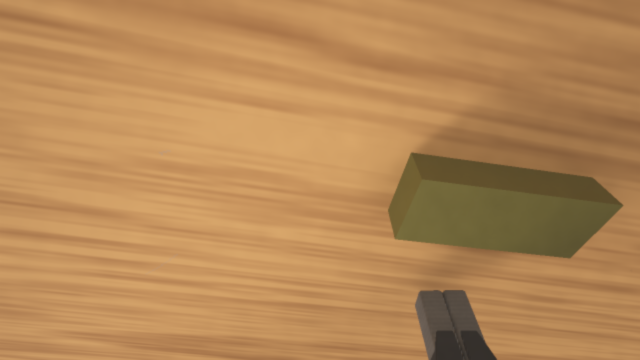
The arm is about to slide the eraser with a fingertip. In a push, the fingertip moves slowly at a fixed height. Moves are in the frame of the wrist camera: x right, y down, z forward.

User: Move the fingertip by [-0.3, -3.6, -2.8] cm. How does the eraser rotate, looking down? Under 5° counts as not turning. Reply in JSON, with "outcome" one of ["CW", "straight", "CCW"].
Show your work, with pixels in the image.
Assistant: The push goes from [439, 297] to [470, 192].
In the image, it goes mostly up.
The center of mass is at [494, 208].
The push's line passes left of the center of mass.
Pushing up, left of the center of mass, turns it clockwise.
Answer: {"outcome": "CW"}
